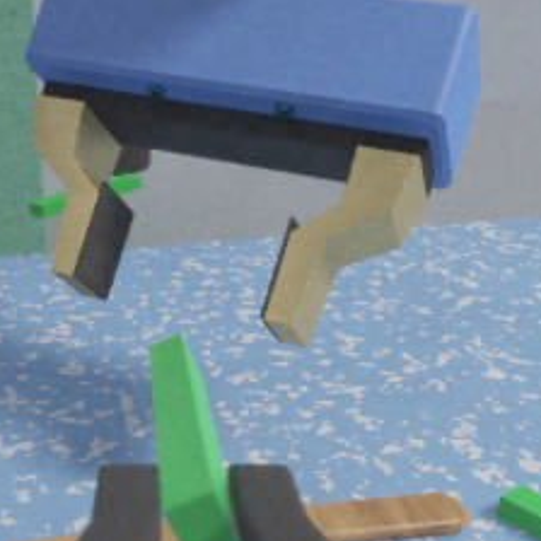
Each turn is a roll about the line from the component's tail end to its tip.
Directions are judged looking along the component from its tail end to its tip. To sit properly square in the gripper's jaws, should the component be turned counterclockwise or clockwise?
clockwise
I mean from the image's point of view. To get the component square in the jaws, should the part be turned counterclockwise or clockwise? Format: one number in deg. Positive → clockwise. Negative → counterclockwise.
25
